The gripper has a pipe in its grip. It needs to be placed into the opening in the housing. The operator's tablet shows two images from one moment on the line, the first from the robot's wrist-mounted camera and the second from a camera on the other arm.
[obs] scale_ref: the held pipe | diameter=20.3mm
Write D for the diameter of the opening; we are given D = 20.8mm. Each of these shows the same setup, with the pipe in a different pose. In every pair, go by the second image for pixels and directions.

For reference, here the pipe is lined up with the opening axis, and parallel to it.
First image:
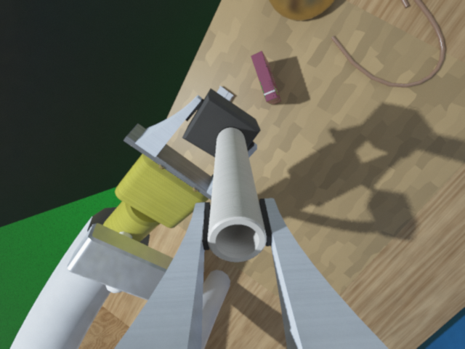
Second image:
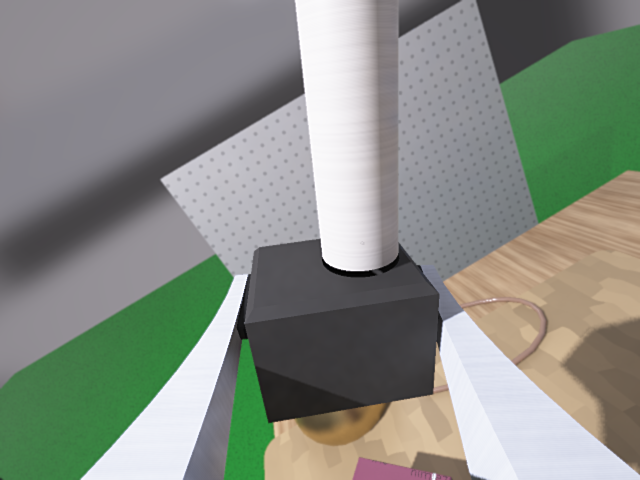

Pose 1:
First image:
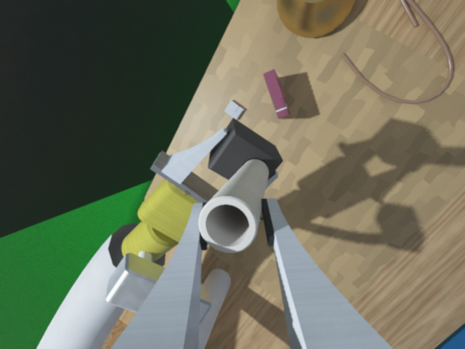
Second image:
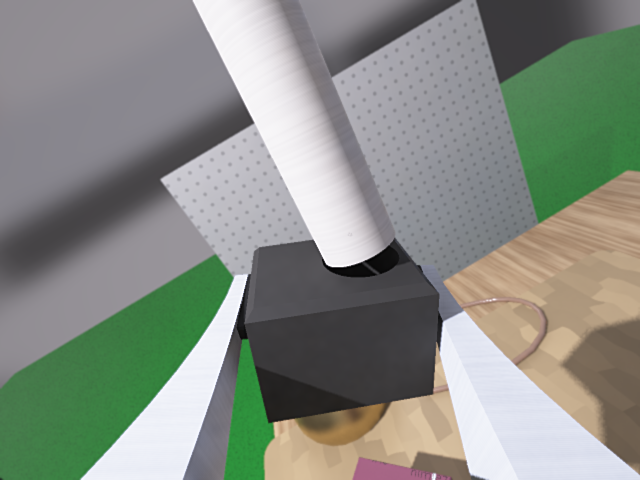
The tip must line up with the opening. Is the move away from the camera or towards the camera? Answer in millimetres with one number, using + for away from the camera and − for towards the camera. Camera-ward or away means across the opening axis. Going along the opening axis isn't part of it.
0.1
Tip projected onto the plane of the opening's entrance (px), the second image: (359, 257)

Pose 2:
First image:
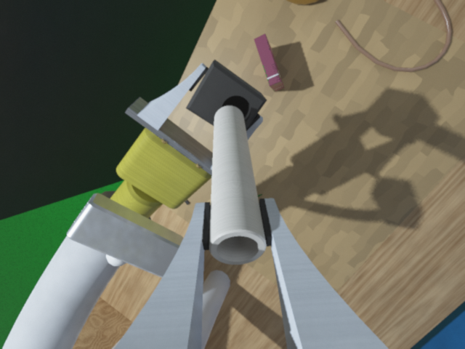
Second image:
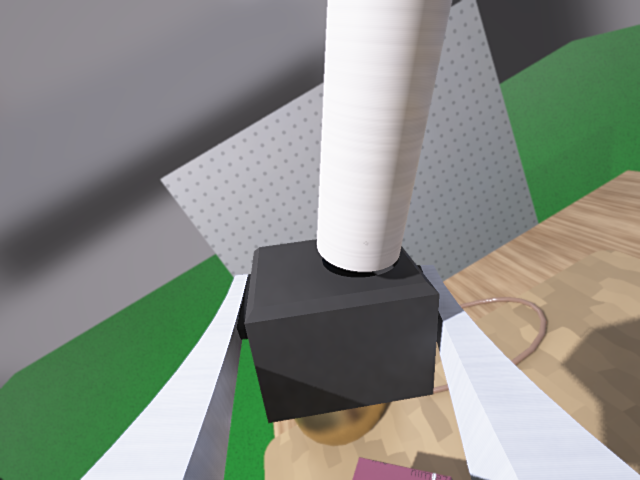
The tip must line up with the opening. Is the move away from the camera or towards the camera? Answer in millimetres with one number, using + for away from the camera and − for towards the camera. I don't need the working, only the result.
6.7
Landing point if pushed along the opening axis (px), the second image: (359, 270)
